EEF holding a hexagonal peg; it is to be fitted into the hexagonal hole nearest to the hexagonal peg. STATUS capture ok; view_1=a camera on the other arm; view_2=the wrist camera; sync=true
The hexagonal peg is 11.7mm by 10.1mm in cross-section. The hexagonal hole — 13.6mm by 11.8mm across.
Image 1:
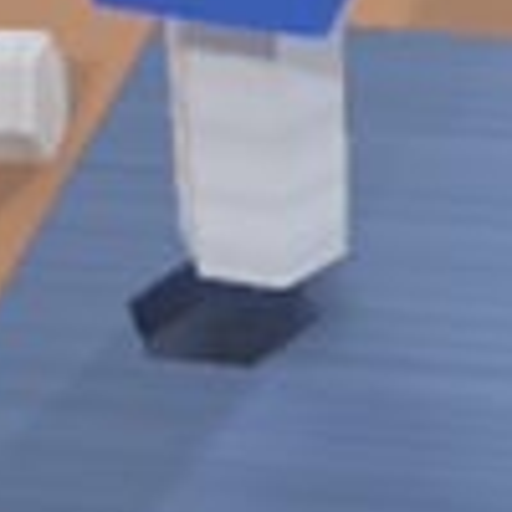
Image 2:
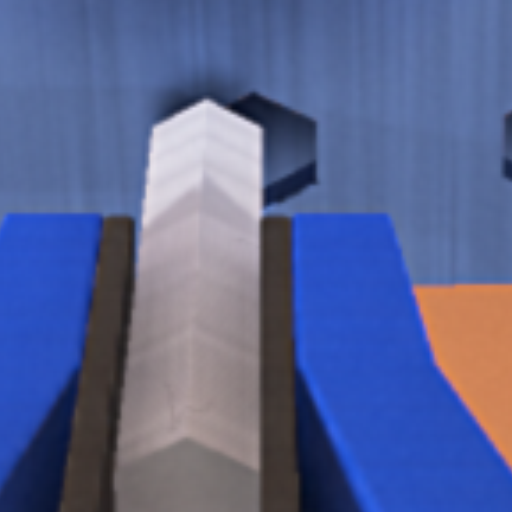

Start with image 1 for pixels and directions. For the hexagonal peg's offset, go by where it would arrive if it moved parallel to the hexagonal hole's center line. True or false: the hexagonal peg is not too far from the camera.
False

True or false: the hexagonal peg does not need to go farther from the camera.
True

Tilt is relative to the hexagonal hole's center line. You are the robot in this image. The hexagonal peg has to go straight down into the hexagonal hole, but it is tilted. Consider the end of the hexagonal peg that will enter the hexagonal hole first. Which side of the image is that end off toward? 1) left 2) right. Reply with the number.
1

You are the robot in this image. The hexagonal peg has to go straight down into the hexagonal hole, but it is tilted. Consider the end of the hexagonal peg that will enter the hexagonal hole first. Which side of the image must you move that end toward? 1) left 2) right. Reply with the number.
2

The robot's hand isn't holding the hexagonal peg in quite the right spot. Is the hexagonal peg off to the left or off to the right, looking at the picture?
It's off to the right.

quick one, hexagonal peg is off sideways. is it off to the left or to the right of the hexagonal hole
to the right

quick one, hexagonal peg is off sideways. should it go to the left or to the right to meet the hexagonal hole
to the left
